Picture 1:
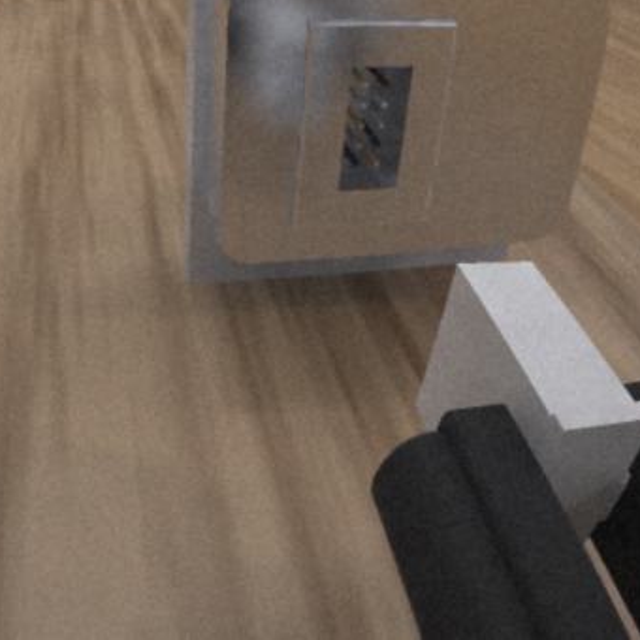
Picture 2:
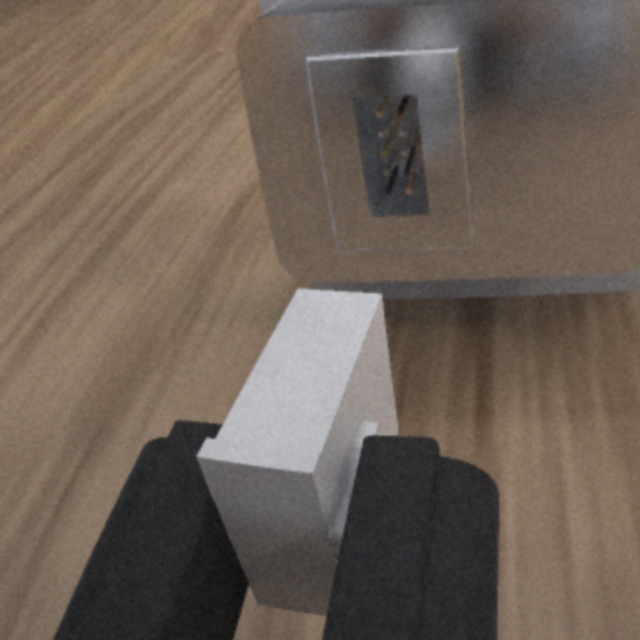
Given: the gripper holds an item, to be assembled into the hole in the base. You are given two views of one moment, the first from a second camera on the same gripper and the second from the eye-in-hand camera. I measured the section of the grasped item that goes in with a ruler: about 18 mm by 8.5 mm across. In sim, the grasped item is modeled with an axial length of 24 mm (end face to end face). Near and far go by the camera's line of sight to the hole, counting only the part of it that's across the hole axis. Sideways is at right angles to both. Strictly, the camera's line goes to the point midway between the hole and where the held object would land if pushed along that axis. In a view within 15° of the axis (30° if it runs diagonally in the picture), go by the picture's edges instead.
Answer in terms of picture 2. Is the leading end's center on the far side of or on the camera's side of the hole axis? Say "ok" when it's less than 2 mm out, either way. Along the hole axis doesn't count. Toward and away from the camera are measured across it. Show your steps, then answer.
Picture 2: leading end at (350, 362), hole at (392, 158)
Picture 1: leading end at (471, 334), hole at (375, 130)
Let g be the gap along the axis, d the offset away from picture 2's camera, and s the offset to the right in picture 2
s ≈ 2.8 mm
In picture 2 it looks 21.2 mm out along the axis: 0.45 g + 0.89 d - 0.03 s = 21.2
In picture 1 it looks -4.6 mm across the axis (right is positive): -0.9 d + 0.43 s = -4.6
Solving: g = 34.5 mm, d = 6.4 mm
So: Far side

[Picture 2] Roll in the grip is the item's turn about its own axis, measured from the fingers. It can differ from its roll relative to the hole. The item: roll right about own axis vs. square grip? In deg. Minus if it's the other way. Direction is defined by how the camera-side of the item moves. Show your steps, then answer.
Across its leading end, its midline runs from (312, 359) to (390, 365)
Square in the fingers, that would run from (312, 359) to (390, 365)
So it's rolled about 0°
So: 0

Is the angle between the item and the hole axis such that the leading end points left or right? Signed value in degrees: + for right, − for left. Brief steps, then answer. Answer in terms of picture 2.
Leading end at (350, 362)
20 mm back along its center line: (295, 508)
If it were straight, that would be at (310, 515)
The difference has a component of 16.2 px left
At about 12.1 px/mm, that's 16.2 / 12.1 = 1.3 mm
Its rear end leans asin(1.3 / 20) = 4° that way, so its leading end points right
So: 4

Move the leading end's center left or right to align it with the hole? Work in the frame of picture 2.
Left

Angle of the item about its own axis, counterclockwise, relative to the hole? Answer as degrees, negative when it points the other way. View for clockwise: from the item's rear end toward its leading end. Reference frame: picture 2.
-3

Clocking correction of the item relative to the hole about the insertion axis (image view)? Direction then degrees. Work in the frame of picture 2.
CCW 3 deg
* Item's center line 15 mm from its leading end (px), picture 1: (526, 434)
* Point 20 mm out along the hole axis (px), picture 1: (432, 204)
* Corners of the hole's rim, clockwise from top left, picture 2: (352, 97), (416, 94), (429, 215), (369, 216)
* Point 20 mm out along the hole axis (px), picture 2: (365, 231)
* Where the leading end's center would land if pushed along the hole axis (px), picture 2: (397, 202)
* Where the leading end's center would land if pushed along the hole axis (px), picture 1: (369, 175)
